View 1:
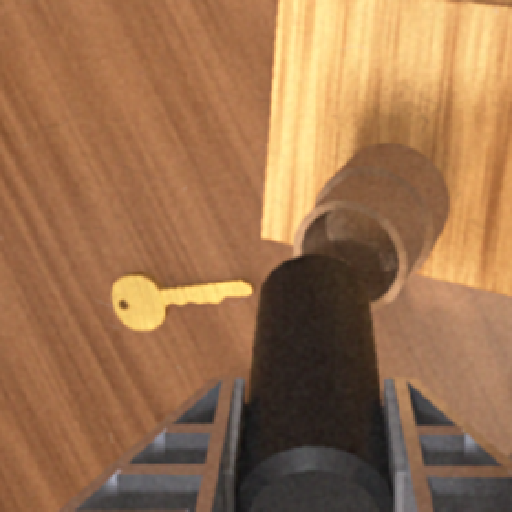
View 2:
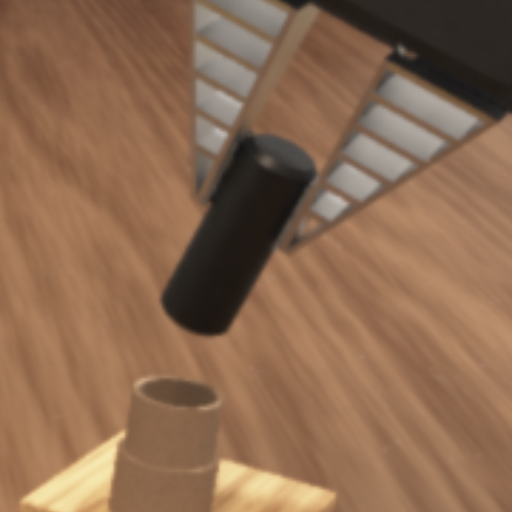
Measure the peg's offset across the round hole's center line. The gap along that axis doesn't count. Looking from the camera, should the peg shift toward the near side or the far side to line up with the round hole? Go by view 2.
Near side
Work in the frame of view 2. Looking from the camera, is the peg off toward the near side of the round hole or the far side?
Far side
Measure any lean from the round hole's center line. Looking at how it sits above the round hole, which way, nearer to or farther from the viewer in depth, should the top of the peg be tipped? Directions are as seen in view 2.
Away from the viewer
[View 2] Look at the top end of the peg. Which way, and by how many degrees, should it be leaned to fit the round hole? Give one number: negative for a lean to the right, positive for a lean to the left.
+18°
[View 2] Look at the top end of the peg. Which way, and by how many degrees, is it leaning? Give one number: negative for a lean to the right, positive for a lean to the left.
-18°
